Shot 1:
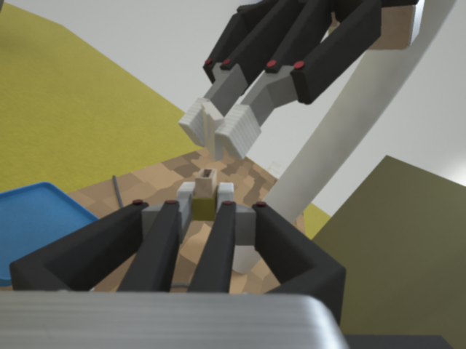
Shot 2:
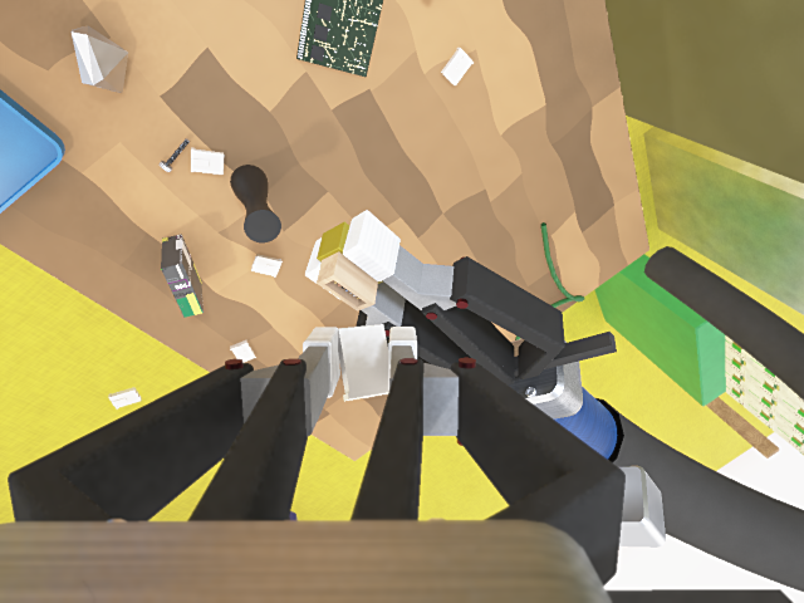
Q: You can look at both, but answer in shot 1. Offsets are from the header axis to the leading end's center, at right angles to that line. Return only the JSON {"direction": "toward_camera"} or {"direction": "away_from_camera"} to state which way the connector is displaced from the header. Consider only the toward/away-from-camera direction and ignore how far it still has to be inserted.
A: {"direction": "toward_camera"}
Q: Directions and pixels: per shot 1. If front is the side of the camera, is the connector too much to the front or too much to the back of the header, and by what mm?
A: Too much to the front, 5.7 mm.
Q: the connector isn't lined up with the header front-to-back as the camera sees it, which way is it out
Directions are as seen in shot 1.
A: forward, toward the camera
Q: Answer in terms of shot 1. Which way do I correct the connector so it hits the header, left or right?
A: left
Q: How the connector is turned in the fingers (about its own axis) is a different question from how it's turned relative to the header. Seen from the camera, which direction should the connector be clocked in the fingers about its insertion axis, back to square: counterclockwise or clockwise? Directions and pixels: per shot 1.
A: counterclockwise
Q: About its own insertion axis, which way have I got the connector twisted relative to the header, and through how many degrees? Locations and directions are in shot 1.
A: Counterclockwise, through 27 degrees.
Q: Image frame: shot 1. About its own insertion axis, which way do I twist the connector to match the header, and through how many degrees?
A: Clockwise, through 27 degrees.
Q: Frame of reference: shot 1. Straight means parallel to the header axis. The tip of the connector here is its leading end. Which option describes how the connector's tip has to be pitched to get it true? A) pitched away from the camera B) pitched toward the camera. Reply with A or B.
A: B
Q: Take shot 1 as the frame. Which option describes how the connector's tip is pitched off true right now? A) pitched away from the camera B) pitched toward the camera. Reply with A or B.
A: A
